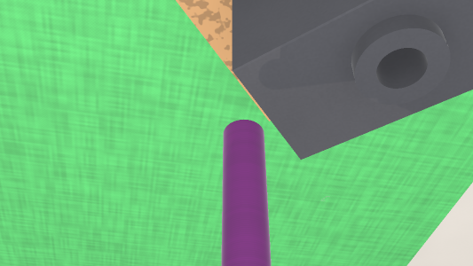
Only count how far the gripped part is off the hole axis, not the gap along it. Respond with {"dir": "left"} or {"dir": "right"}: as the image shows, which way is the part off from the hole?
{"dir": "left"}
